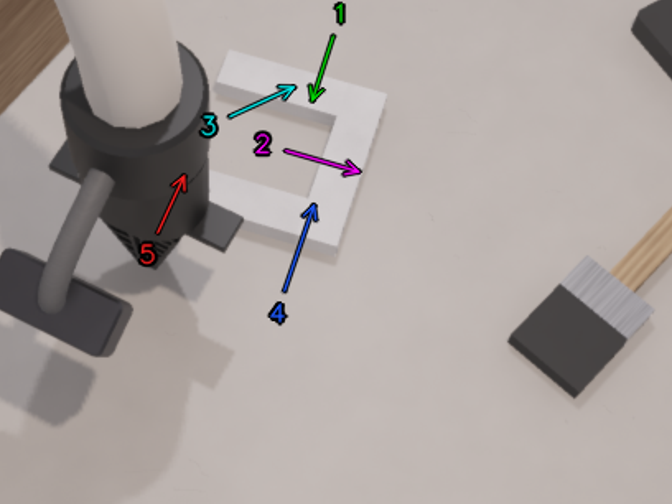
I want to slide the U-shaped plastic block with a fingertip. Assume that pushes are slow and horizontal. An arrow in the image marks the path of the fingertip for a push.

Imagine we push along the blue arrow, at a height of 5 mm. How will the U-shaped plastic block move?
It slides, and turns counterclockwise by about 5° (seen from above).

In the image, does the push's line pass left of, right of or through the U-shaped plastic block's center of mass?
Right of it

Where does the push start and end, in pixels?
From (284, 291) to (313, 205)
